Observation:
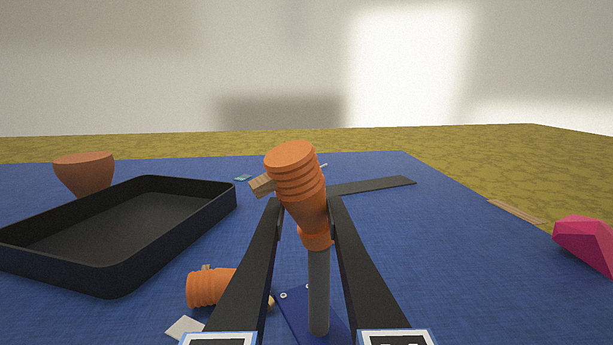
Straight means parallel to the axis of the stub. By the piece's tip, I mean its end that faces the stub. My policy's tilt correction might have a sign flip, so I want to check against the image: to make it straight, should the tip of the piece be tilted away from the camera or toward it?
The tip should be tilted toward the camera.

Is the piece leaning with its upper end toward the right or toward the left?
Its upper end is leaning toward the left.

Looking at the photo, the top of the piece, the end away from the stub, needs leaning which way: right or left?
right
